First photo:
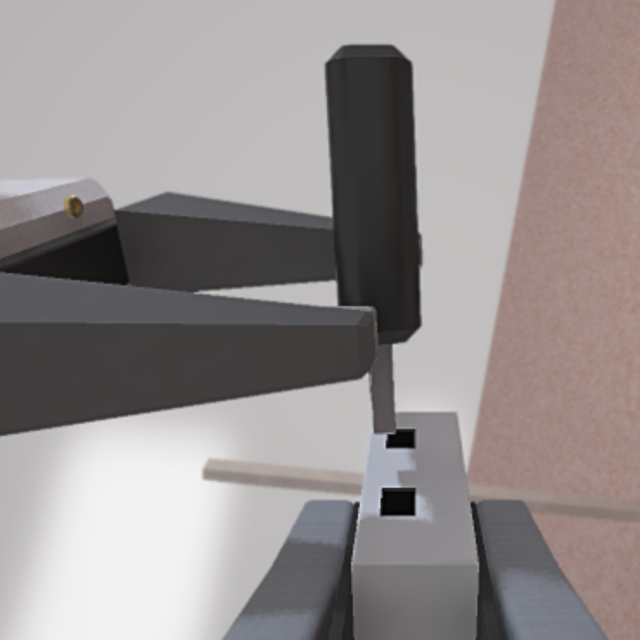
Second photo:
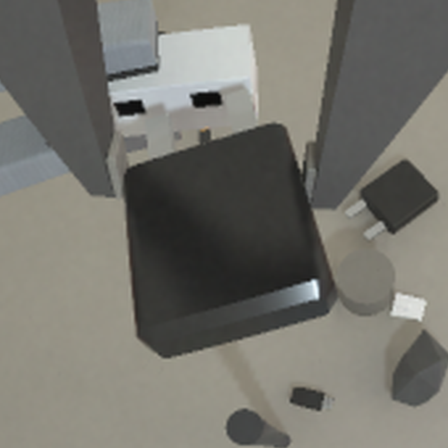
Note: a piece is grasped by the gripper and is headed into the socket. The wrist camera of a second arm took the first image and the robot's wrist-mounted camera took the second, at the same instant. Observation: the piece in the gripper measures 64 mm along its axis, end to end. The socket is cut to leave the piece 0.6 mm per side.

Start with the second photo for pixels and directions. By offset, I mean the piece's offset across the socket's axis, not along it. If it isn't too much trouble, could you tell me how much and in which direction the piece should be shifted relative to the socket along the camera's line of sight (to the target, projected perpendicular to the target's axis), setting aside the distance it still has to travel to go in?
6.3 mm away from the camera
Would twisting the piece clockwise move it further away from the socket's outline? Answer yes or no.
No
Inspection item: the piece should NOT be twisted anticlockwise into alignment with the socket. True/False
True
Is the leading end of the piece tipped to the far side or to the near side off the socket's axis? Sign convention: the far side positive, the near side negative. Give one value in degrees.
5
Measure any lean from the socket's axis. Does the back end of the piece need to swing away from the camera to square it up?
Yes
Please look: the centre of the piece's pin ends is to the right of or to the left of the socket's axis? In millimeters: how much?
Right, 8.2 mm
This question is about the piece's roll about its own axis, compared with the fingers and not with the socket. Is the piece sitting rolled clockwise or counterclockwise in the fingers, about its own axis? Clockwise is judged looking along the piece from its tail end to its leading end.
Counterclockwise
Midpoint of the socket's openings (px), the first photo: (399, 467)
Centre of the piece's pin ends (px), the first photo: (381, 412)
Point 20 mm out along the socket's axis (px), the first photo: (399, 368)
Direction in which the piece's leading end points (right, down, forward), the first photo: [0.04, 0.99, 0.15]
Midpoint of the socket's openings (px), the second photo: (167, 103)
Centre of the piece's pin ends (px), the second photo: (197, 107)
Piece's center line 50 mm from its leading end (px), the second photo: (228, 270)
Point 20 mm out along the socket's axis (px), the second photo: (161, 160)
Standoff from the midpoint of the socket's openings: 6.5 mm
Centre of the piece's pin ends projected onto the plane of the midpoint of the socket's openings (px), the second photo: (199, 90)
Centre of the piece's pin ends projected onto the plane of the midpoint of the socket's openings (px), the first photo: (381, 441)
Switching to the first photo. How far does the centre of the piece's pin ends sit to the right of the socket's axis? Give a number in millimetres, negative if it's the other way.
-3.4
